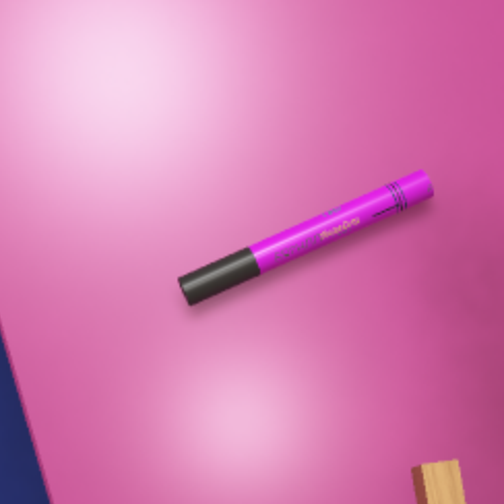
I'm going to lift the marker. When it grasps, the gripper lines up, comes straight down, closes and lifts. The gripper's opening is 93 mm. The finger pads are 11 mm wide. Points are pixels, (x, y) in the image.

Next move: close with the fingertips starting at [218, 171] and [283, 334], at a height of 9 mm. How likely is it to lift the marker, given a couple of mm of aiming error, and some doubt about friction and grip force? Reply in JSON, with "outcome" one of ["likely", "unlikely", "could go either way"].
{"outcome": "could go either way"}
